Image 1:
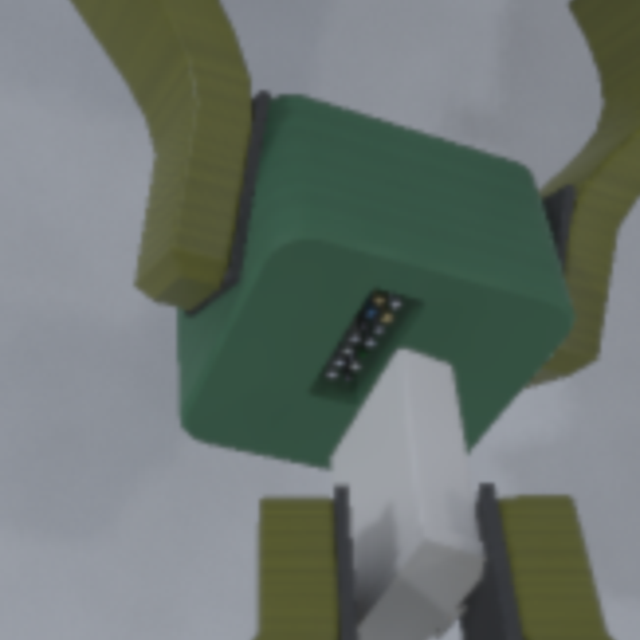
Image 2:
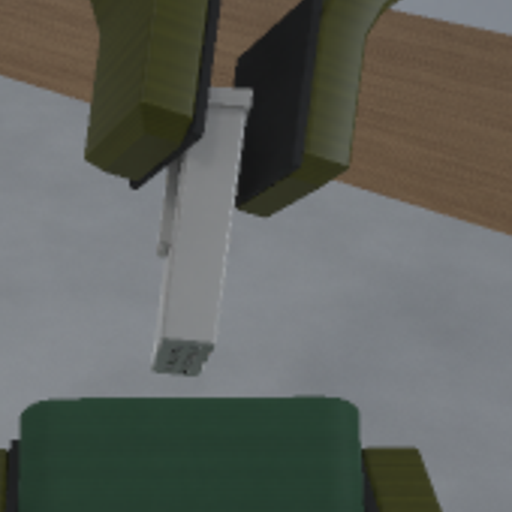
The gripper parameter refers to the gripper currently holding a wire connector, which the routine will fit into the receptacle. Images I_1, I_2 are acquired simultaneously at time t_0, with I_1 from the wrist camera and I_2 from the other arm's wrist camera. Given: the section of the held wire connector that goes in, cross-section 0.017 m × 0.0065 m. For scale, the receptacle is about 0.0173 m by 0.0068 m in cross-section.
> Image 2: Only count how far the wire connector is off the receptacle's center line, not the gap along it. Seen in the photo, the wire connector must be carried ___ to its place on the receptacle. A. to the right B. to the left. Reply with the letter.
A
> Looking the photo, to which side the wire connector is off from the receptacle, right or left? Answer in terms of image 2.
Left
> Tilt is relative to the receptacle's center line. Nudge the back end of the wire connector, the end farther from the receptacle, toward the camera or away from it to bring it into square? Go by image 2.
Away from it
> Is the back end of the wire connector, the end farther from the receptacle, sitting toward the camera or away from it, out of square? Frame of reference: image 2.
Toward the camera
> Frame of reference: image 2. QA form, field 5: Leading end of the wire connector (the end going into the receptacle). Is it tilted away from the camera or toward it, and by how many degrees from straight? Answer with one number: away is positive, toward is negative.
6°
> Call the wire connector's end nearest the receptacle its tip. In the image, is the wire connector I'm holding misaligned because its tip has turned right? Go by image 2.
No
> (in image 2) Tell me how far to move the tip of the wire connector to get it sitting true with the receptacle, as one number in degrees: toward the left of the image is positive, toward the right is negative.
-8°
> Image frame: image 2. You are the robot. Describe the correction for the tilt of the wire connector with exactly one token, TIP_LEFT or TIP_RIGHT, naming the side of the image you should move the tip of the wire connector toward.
TIP_RIGHT
